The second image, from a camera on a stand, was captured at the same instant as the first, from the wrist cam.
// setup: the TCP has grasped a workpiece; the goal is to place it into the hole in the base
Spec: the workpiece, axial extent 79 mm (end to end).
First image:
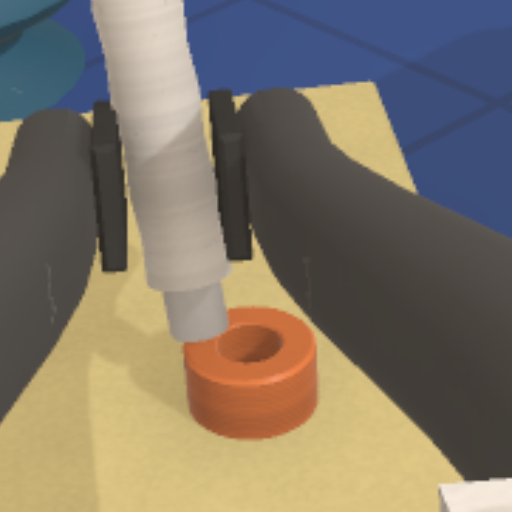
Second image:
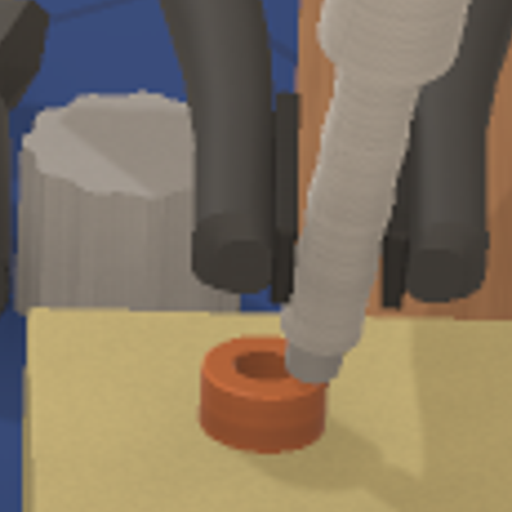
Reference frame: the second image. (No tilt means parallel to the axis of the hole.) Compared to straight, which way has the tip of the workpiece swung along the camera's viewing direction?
Away from the camera

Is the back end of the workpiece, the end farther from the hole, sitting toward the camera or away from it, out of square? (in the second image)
Toward the camera

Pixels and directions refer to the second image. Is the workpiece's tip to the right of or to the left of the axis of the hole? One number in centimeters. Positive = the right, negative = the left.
0.4

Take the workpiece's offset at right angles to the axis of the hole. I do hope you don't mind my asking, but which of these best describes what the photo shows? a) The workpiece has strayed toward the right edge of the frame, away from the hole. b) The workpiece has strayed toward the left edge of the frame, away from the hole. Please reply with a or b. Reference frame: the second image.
a

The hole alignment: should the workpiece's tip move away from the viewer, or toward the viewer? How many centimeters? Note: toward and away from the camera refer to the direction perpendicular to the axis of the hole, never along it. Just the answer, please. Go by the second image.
0.1 cm away

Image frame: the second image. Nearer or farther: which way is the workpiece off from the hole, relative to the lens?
Nearer

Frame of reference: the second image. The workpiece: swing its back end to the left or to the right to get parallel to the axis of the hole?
left
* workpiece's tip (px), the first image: (200, 331)
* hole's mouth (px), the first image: (249, 342)
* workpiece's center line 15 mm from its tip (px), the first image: (169, 171)
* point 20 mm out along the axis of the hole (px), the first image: (236, 147)
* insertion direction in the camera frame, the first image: [0.09, 0.84, 0.53]
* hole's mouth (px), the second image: (265, 364)
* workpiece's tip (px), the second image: (312, 364)
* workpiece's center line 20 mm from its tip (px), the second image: (346, 215)
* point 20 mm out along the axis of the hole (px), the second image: (277, 180)
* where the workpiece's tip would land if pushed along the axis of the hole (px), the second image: (311, 372)
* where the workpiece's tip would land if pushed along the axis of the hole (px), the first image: (200, 338)

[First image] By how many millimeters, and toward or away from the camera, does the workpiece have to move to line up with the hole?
1 mm toward the camera.
